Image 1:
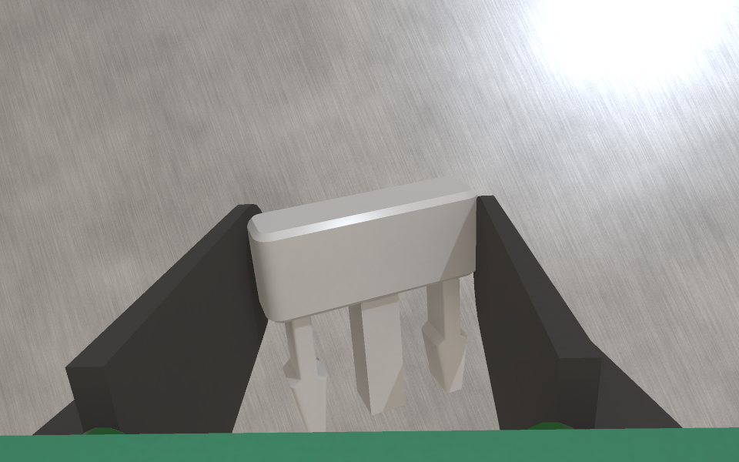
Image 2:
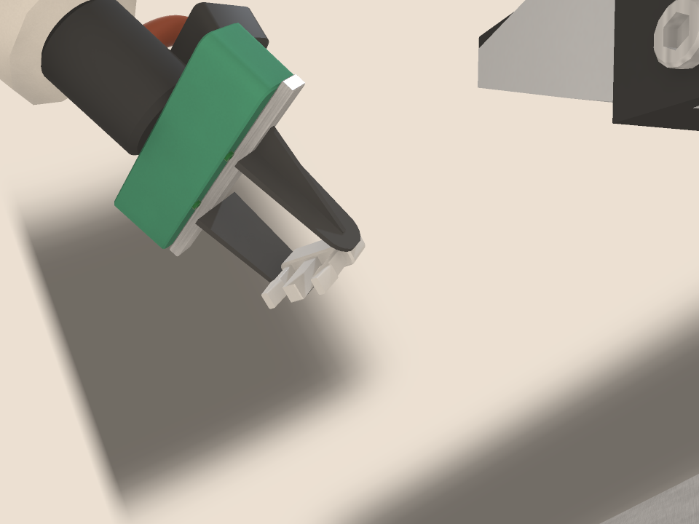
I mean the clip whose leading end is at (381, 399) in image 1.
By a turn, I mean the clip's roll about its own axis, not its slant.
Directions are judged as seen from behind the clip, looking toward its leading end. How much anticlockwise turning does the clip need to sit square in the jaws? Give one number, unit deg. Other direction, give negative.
-23

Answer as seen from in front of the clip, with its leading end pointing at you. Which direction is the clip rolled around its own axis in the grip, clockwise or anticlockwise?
clockwise
